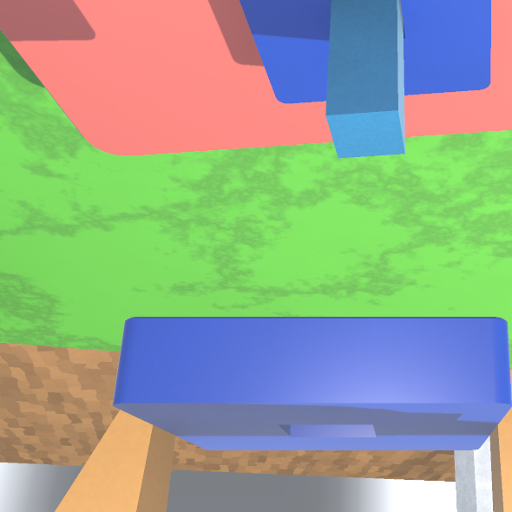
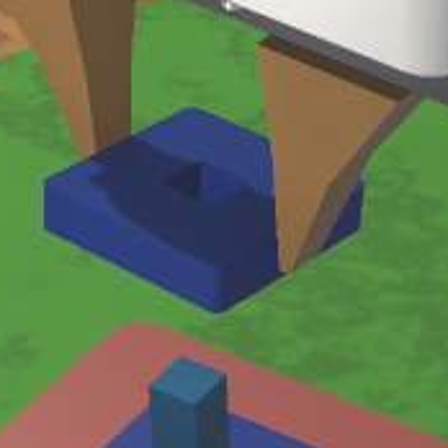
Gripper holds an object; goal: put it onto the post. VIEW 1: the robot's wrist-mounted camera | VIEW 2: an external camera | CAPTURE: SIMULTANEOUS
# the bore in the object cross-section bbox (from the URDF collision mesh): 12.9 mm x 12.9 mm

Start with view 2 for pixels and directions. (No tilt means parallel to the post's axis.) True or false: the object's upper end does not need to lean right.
true
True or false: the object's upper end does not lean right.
false
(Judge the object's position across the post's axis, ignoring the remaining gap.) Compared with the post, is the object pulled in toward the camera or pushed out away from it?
Pulled in
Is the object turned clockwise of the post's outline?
Yes.
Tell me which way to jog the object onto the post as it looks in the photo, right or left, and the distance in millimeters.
Left, 4.9 millimeters
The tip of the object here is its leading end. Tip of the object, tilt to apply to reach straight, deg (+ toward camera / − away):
-5°
